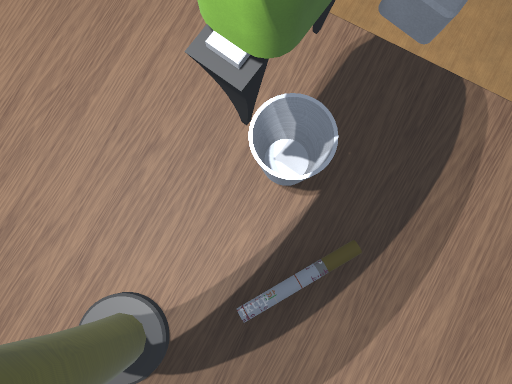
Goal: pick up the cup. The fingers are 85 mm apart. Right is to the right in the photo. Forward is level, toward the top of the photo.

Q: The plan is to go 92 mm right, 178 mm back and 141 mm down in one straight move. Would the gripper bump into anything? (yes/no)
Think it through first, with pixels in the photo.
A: Path of the gripper's tip: (282, 75) to (367, 300)
Height above the table: 153 mm to 13 mm
Nothing is in the way.
Answer: no
